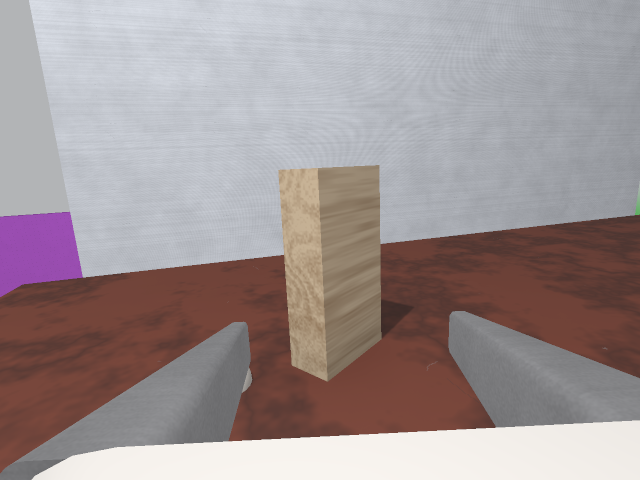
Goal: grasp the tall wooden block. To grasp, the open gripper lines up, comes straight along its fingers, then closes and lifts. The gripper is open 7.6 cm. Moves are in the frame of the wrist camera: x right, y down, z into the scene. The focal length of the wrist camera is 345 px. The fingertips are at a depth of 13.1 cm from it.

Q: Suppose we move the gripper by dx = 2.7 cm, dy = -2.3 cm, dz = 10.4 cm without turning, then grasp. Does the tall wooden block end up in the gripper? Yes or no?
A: No

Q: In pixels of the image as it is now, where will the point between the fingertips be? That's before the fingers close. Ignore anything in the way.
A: [375, 260]

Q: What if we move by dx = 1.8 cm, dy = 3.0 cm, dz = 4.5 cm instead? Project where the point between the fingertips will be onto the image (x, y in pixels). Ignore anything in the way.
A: [377, 370]

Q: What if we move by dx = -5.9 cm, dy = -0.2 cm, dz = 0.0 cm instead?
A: [192, 331]
